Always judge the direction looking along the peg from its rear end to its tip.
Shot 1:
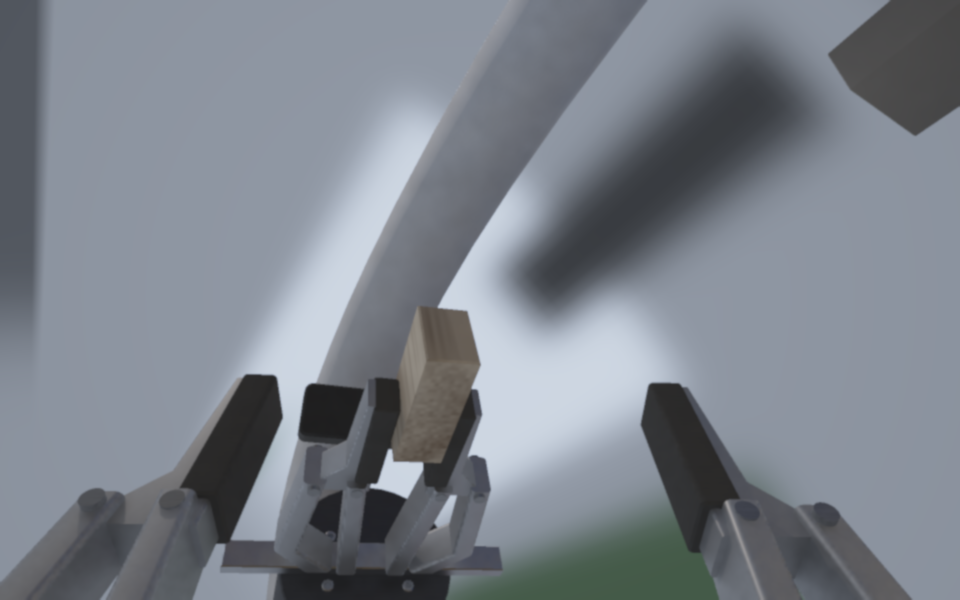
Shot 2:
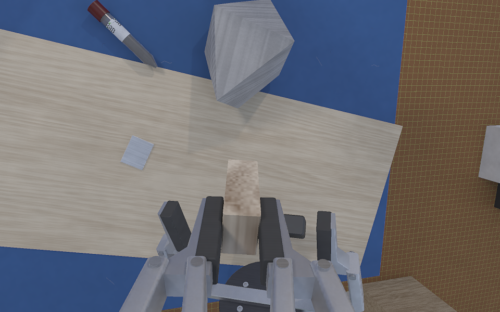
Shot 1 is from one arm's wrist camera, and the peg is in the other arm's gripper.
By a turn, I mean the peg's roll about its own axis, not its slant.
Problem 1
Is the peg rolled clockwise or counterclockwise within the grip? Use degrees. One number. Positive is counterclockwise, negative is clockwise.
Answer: -3
